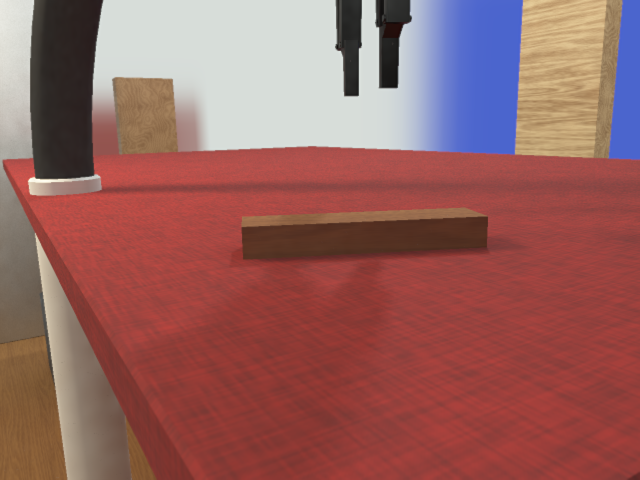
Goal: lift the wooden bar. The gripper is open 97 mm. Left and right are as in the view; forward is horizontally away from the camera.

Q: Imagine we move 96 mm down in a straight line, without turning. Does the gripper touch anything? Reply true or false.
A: false
